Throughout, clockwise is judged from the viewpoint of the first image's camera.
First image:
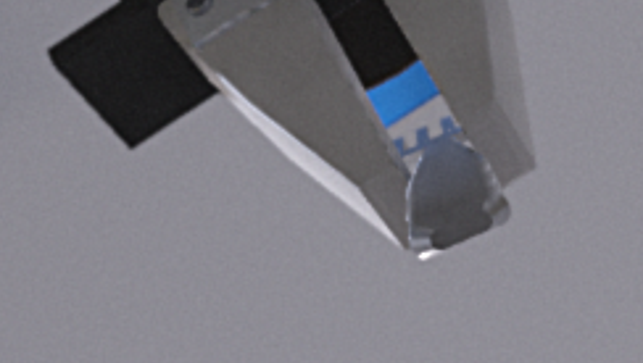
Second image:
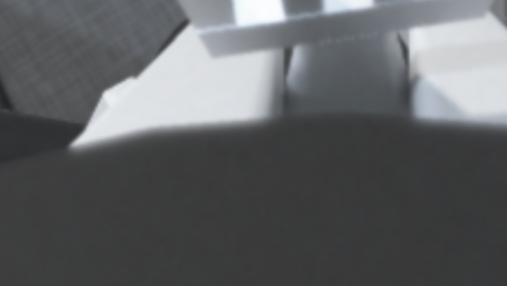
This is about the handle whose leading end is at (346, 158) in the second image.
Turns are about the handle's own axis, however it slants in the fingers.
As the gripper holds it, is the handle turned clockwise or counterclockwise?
clockwise

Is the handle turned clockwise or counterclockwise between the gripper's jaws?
clockwise

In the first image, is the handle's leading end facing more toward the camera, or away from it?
toward
